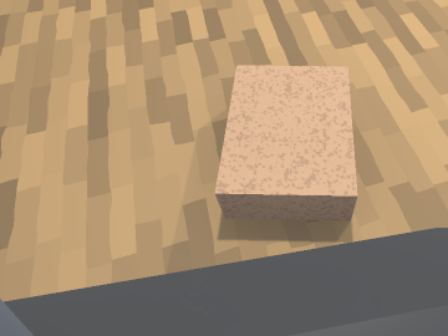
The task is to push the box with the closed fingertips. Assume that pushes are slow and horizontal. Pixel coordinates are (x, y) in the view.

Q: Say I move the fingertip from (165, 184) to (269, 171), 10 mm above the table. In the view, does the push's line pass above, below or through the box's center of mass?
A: Below it

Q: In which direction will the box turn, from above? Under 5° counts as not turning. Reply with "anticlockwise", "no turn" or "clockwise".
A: anticlockwise
